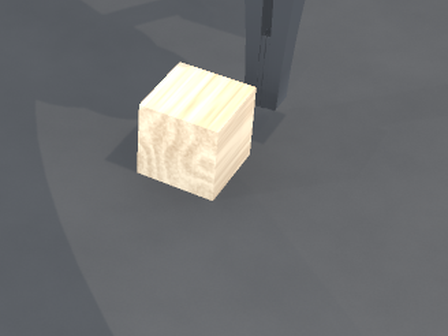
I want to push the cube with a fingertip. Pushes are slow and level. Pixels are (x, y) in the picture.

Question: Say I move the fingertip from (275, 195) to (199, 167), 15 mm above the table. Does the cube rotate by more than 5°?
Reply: Yes.
